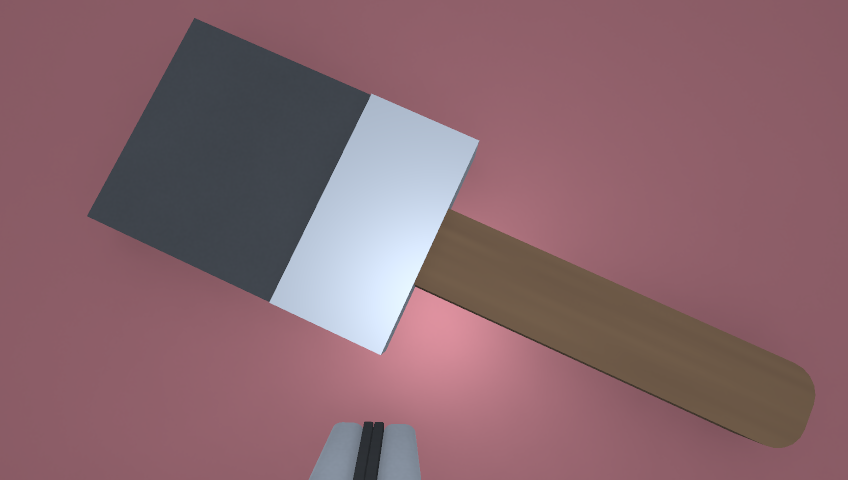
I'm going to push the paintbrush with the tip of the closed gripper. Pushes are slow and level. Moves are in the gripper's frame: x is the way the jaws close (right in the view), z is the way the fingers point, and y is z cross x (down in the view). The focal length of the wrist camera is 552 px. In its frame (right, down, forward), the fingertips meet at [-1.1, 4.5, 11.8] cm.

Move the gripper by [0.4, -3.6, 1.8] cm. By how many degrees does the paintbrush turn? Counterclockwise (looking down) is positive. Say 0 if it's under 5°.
0

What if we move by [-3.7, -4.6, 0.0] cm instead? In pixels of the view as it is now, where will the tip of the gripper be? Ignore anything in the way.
[174, 241]
